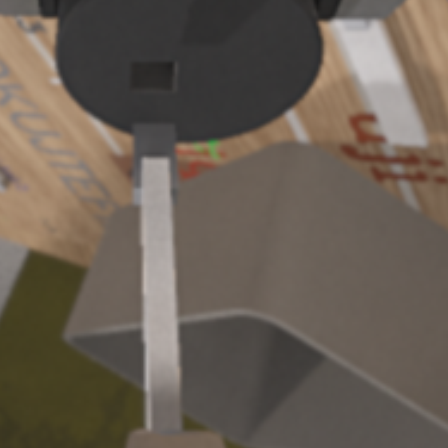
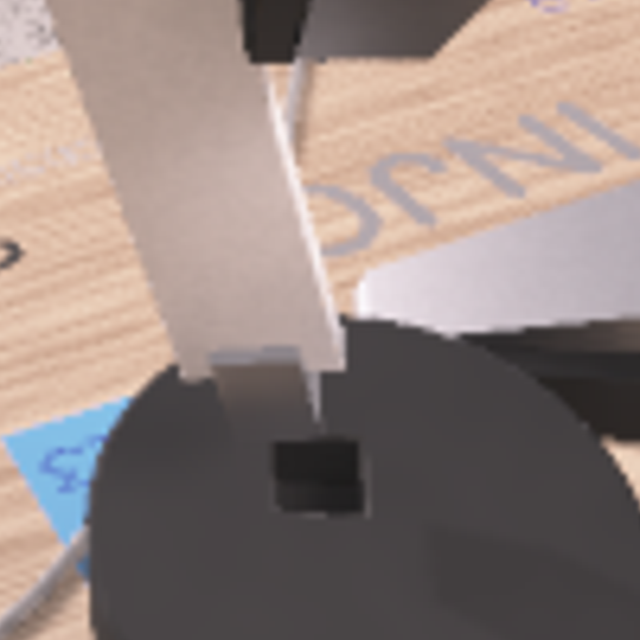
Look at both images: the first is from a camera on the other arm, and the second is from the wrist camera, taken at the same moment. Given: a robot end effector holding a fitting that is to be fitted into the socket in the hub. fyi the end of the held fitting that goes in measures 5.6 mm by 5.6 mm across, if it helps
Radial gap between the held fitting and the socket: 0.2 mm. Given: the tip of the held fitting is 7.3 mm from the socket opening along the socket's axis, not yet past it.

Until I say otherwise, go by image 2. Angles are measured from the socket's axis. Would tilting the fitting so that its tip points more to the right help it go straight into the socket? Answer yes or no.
no
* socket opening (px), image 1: [153, 77]
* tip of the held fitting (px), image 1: [153, 131]
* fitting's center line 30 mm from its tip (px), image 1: [162, 379]
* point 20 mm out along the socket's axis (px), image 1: [157, 202]
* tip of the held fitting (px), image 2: [278, 407]
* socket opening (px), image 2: [318, 472]
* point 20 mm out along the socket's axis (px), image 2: [329, 294]
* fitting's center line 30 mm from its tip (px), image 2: [184, 113]
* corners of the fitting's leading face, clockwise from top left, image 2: [235, 374], [319, 369], [323, 441], [237, 445]
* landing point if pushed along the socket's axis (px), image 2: [276, 468]
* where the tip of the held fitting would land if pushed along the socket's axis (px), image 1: [151, 90]
